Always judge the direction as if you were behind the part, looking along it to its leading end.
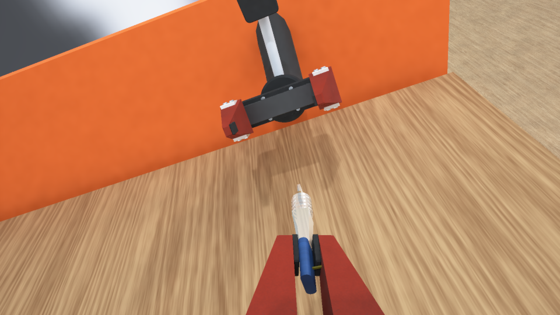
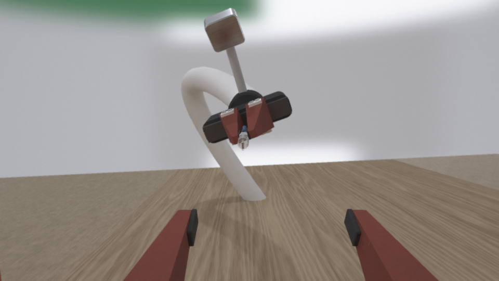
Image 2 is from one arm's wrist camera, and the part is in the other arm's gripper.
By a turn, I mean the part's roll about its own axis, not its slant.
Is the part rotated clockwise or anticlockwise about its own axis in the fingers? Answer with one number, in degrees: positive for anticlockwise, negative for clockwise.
17
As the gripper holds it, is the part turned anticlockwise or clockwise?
anticlockwise
